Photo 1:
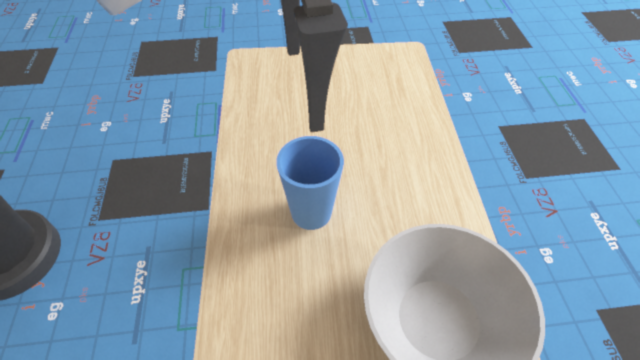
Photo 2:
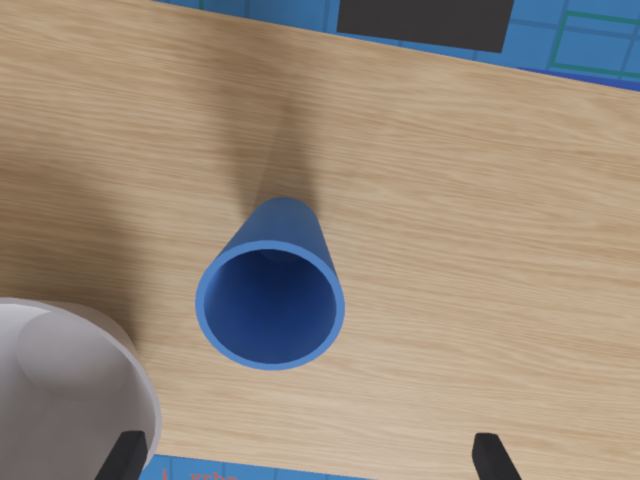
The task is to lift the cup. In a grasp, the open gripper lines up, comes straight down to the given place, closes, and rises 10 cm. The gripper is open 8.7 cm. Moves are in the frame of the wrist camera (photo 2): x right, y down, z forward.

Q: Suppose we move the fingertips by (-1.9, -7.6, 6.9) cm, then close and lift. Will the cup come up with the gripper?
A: No.

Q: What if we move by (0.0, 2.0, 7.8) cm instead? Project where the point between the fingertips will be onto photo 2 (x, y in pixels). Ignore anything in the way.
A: (314, 408)

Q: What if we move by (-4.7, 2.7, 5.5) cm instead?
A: (192, 450)

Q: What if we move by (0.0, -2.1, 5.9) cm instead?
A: (313, 323)

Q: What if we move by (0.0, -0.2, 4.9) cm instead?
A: (313, 379)

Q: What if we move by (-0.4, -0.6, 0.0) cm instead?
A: (295, 422)

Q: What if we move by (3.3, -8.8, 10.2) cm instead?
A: (382, 170)

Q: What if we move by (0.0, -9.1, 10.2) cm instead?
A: (314, 164)

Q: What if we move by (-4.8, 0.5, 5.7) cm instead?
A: (191, 390)
